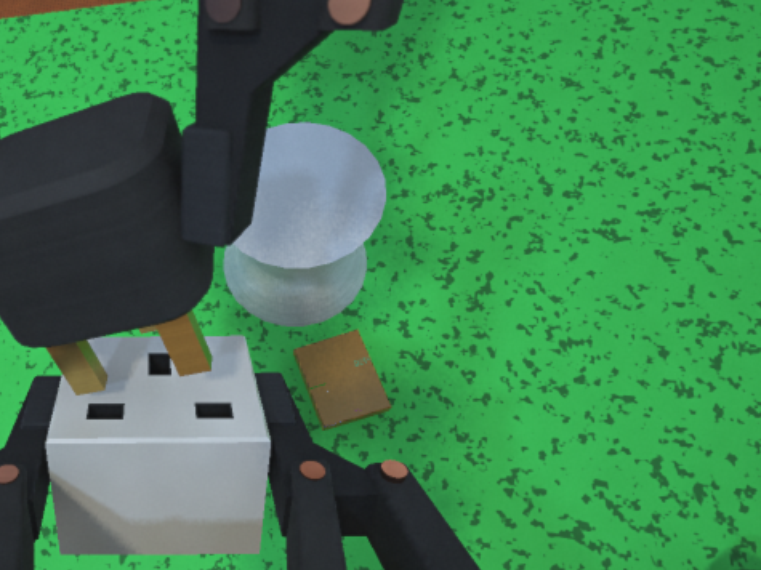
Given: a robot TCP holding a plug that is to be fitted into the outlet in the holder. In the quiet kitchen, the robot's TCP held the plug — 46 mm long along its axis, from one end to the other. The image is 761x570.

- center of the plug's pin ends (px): [148, 344]
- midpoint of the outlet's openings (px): [159, 383]
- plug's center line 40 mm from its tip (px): [65, 180]
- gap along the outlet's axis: 10 mm
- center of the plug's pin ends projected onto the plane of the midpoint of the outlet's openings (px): [149, 383]
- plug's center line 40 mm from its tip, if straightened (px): [144, 153]

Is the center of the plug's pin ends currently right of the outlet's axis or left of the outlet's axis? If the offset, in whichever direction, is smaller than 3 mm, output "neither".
neither

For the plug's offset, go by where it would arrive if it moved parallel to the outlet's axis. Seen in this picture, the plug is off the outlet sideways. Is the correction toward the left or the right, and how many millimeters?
Toward the right, 2 mm

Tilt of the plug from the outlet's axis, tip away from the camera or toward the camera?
away

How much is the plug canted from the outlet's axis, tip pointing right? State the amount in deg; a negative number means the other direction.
20

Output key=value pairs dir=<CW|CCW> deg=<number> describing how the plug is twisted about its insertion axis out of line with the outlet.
dir=CW deg=8

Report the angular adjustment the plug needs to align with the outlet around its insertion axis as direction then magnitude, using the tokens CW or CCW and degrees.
CCW 8
